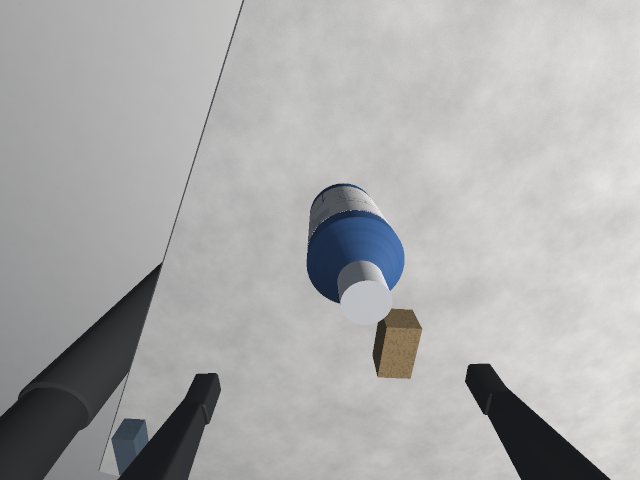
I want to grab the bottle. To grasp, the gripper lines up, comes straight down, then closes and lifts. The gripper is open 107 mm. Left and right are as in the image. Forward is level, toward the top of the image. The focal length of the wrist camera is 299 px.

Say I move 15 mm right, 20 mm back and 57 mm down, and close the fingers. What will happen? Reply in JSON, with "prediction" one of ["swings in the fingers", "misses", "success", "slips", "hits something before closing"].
{"prediction": "misses"}

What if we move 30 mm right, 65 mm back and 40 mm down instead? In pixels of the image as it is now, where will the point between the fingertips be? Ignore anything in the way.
[382, 404]

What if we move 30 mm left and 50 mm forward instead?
[265, 275]

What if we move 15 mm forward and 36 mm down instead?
[338, 300]

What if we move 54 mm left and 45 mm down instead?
[242, 315]
